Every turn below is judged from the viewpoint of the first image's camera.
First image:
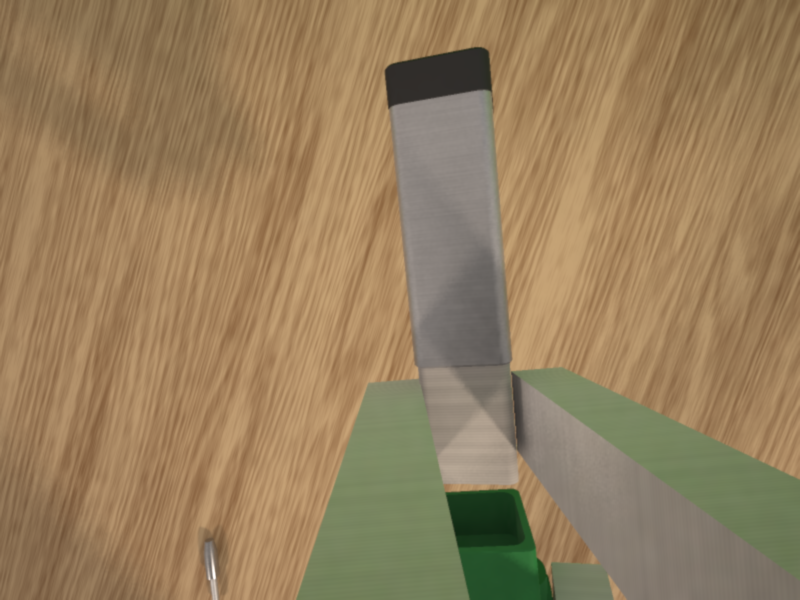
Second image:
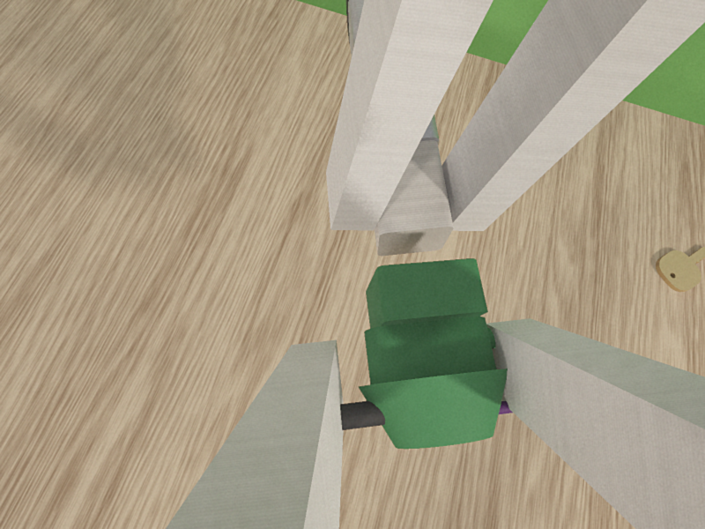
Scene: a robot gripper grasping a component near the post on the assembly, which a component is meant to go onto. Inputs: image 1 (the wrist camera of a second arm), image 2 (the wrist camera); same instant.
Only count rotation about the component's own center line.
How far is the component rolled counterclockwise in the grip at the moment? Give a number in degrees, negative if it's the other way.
7
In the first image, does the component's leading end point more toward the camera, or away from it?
toward
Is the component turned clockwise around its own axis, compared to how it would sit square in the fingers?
no
